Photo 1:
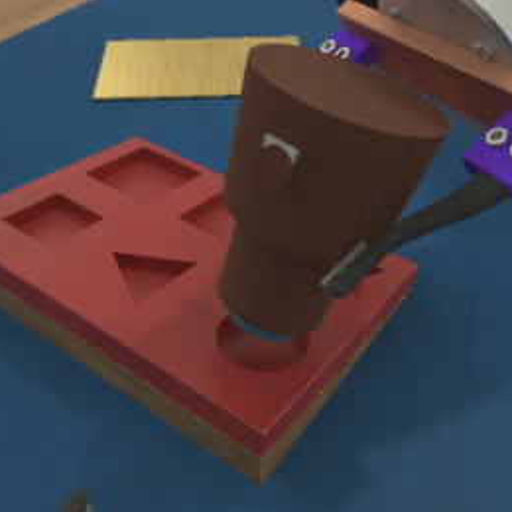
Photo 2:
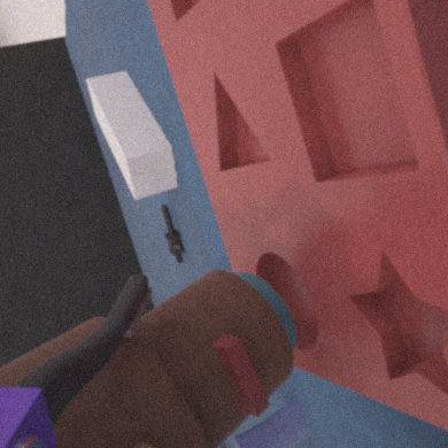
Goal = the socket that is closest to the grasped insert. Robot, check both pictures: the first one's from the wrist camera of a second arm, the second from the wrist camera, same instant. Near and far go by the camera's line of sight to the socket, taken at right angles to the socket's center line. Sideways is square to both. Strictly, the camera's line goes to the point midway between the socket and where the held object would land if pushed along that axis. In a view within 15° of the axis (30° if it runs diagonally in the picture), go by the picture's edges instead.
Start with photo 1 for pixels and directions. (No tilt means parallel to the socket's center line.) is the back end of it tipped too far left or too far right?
right
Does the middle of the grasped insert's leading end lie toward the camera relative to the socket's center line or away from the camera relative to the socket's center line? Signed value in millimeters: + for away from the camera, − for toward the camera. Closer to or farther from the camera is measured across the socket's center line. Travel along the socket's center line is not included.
2.3
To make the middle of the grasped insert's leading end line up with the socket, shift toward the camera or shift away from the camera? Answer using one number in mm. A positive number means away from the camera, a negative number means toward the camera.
-2.3
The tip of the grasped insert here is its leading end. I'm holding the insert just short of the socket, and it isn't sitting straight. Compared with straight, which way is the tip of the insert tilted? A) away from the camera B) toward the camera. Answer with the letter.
B
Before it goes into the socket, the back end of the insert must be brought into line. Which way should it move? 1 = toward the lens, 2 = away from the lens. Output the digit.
1
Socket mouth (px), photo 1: [262, 337]
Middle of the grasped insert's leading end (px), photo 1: [266, 313]
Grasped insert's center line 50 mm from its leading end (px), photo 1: [314, 184]
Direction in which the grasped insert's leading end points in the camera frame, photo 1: [-0.29, 0.75, 0.60]
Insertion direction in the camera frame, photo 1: [-0.10, 0.74, 0.67]
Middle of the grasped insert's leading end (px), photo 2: [261, 313]
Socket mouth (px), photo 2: [285, 301]
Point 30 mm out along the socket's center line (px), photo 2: [198, 347]
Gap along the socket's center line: 9.5 mm
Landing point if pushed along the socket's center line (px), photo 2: [287, 299]
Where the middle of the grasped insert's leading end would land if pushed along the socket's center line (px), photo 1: [264, 332]
